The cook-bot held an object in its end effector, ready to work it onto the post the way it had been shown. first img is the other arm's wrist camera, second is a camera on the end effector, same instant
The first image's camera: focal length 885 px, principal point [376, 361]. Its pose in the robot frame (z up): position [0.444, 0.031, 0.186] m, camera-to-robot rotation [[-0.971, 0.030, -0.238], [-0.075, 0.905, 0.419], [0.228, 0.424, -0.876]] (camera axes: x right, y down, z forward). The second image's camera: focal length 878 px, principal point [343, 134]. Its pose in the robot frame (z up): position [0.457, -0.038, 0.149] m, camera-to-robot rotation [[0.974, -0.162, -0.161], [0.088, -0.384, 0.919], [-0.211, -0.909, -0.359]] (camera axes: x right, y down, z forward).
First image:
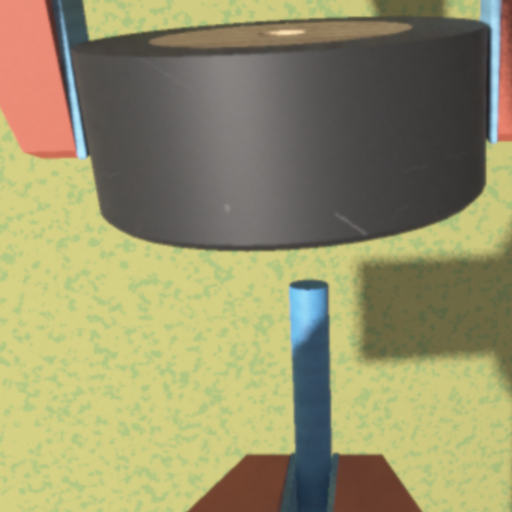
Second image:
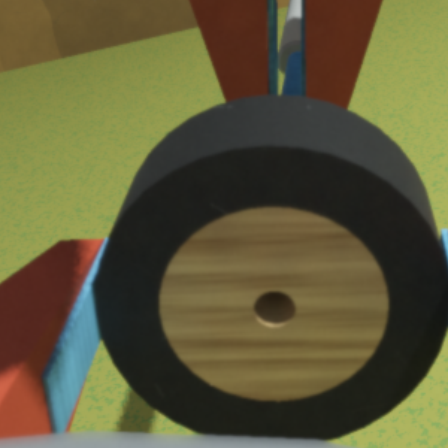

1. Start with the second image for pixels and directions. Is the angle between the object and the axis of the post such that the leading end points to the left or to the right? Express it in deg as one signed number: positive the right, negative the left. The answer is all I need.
-2
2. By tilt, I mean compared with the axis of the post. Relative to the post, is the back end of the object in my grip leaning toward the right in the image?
Yes
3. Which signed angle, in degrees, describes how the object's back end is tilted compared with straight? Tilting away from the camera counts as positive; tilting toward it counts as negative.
-4°
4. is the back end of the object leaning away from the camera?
no
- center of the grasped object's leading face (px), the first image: [295, 195]
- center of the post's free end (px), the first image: [308, 284]
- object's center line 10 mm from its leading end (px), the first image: [286, 89]
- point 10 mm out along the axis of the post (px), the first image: [306, 185]
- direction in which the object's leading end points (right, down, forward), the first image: [0.05, 0.91, 0.42]
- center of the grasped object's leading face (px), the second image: [279, 237]
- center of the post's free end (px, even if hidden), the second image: [277, 198]
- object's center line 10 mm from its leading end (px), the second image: [276, 282]
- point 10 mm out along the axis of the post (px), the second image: [270, 241]
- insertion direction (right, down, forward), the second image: [0.01, -0.45, 0.89]
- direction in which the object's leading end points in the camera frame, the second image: [-0.03, -0.39, 0.92]
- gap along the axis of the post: 9 mm
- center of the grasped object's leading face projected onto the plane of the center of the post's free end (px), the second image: [285, 198]
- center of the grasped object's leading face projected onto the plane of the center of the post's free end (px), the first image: [298, 284]
